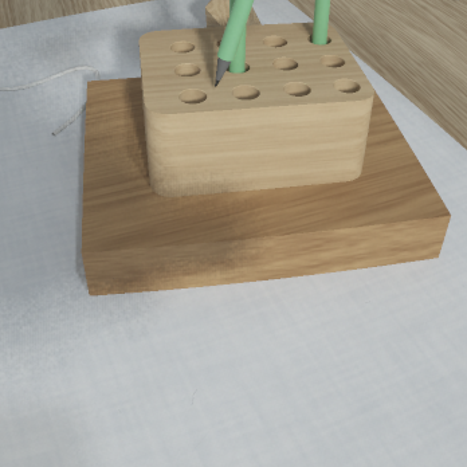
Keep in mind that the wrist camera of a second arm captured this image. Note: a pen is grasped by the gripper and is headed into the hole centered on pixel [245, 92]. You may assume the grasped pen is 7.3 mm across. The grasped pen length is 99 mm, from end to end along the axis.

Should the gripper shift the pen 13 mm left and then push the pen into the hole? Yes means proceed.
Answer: No. That move goes the wrong way. Swing the pen's top 16° left, pivoting on its bottom. Move the pen 13 mm right. Then push it straight in.
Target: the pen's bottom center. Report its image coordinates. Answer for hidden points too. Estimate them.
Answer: [215, 86]
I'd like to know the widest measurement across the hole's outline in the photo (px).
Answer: 28
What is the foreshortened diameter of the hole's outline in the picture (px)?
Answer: 14
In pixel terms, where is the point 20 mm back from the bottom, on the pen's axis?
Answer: [229, 45]
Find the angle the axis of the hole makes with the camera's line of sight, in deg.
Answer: 59
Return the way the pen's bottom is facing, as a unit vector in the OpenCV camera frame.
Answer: [-0.27, 0.80, 0.54]
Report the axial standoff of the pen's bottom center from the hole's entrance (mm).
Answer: 2
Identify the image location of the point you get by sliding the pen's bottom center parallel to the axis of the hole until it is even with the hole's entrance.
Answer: [215, 90]
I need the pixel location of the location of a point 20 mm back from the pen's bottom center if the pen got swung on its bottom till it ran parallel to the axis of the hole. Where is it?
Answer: [215, 44]
